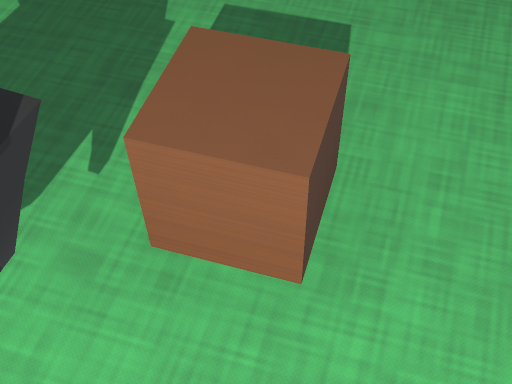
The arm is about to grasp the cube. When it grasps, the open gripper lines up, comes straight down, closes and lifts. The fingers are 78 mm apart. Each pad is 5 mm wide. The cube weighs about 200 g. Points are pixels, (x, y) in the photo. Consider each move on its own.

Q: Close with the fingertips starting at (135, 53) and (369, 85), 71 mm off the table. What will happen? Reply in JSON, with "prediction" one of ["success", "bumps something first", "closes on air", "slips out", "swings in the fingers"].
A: {"prediction": "closes on air"}

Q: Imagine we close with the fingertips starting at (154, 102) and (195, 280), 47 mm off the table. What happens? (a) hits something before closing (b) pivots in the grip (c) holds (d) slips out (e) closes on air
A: d

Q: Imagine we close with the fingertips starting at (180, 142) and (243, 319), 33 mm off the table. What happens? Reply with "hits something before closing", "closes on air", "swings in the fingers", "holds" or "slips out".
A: hits something before closing

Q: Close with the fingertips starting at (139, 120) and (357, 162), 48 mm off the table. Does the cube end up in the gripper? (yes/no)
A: yes

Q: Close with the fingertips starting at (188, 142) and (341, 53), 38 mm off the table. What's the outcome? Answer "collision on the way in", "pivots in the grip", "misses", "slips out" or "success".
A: collision on the way in
